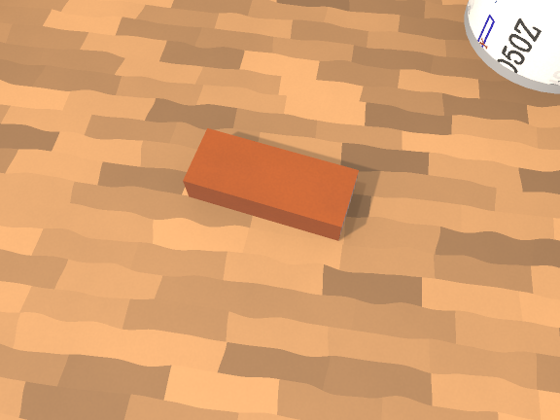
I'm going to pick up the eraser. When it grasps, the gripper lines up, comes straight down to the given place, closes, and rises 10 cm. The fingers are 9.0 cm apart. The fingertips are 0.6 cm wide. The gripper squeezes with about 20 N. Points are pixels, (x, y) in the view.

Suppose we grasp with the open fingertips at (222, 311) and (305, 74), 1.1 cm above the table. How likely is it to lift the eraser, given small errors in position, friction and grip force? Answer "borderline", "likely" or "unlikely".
borderline
